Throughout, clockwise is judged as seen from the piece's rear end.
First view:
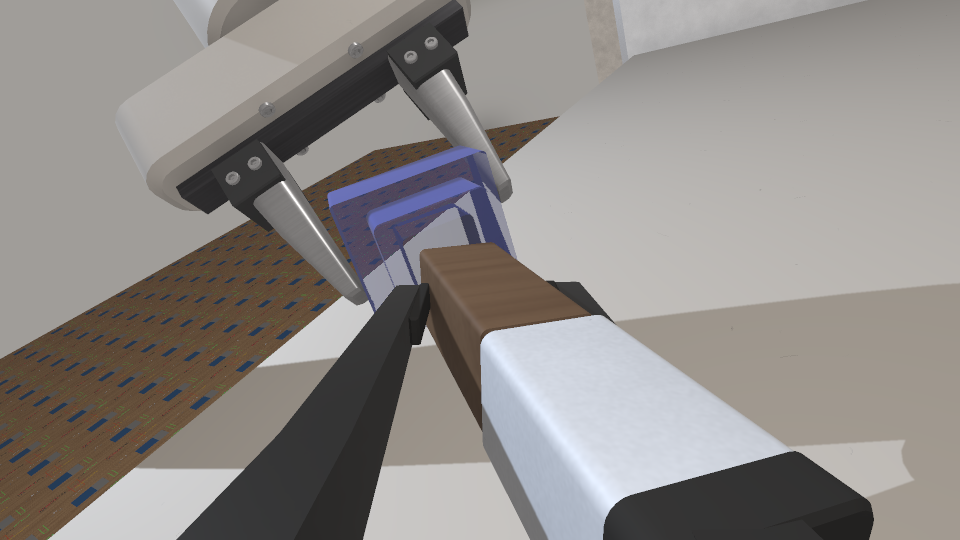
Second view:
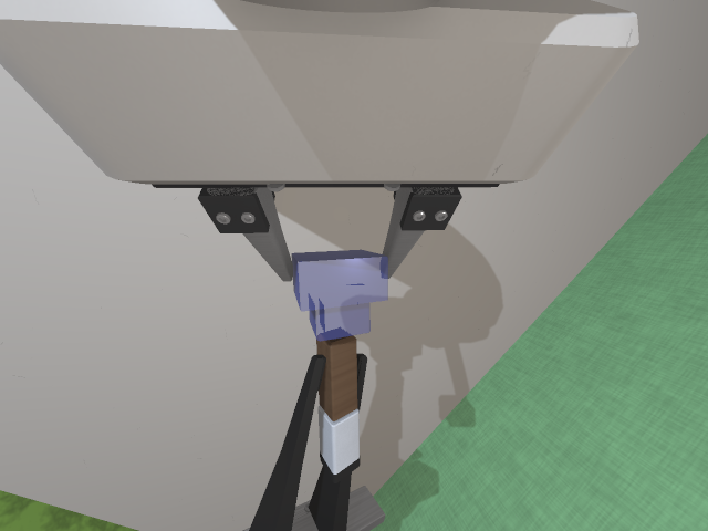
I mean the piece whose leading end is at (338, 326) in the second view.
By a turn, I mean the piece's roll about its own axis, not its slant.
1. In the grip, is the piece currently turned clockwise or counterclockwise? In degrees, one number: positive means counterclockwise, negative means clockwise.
15
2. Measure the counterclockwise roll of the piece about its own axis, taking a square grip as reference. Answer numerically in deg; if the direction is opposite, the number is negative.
15
